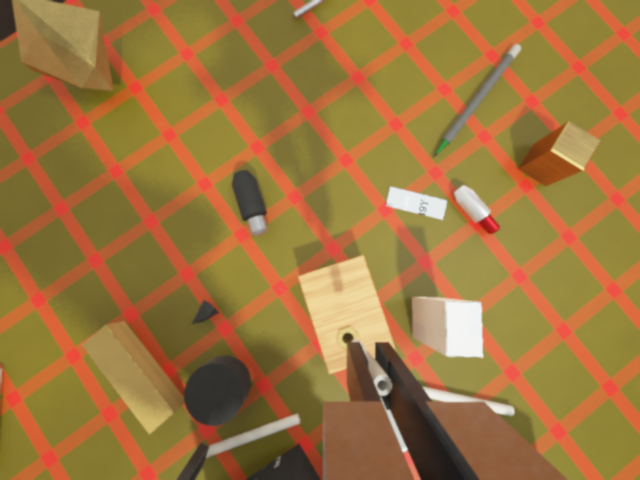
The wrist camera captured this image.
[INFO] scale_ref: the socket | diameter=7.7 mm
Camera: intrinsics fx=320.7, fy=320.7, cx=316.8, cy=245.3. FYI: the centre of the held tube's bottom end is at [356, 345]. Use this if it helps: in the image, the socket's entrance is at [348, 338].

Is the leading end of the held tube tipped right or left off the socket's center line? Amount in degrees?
0 degrees

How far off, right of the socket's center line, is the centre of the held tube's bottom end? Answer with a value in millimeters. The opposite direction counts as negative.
1.3

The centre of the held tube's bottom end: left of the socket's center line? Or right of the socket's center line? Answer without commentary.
Right

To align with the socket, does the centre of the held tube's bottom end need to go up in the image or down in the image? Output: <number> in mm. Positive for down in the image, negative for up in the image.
2.0

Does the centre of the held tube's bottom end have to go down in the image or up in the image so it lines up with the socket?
Down

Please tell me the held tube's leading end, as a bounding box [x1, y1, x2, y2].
[350, 339, 362, 351]

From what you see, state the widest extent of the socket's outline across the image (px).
12

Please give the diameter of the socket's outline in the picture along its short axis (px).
12

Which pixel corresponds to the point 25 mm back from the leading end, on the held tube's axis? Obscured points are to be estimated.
[362, 355]

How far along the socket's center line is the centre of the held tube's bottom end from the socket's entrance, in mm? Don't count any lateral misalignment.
Hard to tell when looking along the axis: probably 25 to 48 mm. A side view would help.

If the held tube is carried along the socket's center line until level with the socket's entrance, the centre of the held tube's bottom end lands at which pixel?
[349, 335]
